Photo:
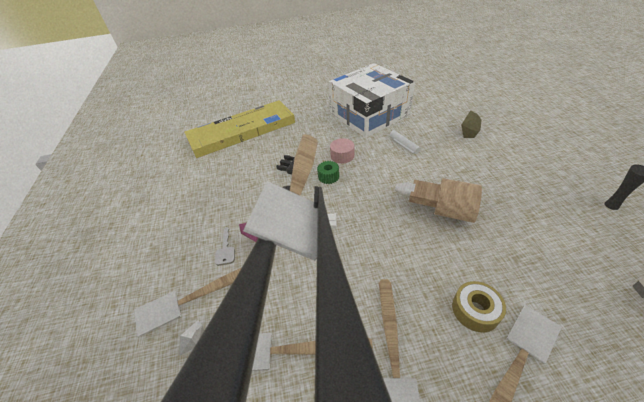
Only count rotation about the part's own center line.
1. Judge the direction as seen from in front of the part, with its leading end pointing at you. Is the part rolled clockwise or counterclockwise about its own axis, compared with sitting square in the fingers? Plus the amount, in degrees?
Counterclockwise, 24°
